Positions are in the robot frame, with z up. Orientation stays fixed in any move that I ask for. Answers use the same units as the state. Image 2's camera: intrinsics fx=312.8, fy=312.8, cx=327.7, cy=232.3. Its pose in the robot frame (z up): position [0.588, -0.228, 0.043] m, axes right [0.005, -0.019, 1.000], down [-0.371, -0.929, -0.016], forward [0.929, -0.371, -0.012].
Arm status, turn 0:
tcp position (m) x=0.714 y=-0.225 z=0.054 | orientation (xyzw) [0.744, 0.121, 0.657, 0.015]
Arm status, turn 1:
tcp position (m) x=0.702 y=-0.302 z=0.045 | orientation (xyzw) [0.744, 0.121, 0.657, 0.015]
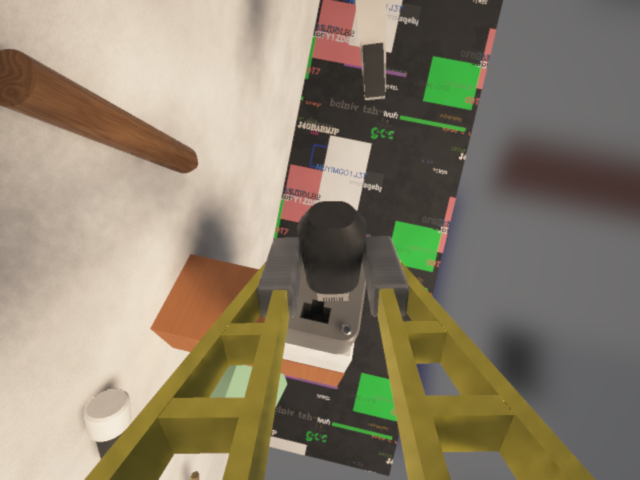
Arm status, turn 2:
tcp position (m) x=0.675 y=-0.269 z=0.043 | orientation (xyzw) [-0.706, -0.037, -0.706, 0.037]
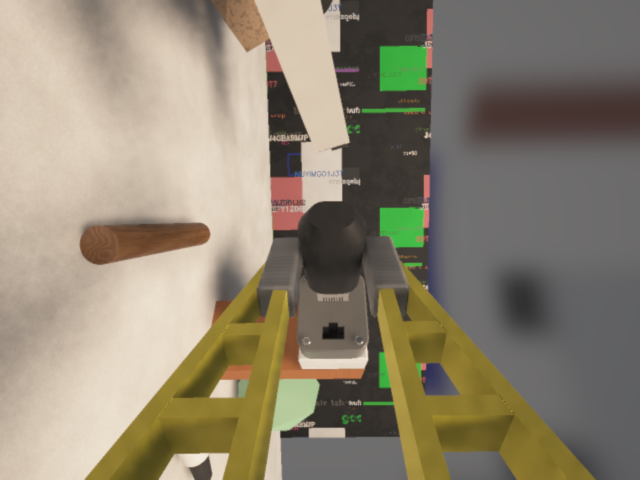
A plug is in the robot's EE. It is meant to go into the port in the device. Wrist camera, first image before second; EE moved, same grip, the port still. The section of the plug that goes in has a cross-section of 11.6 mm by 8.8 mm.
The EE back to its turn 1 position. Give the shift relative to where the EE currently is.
x=0.027 y=-0.033 z=0.002

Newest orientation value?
[-0.706, -0.037, -0.706, 0.037]

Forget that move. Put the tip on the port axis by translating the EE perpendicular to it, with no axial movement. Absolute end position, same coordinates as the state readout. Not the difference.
x=0.675 y=-0.269 z=0.043
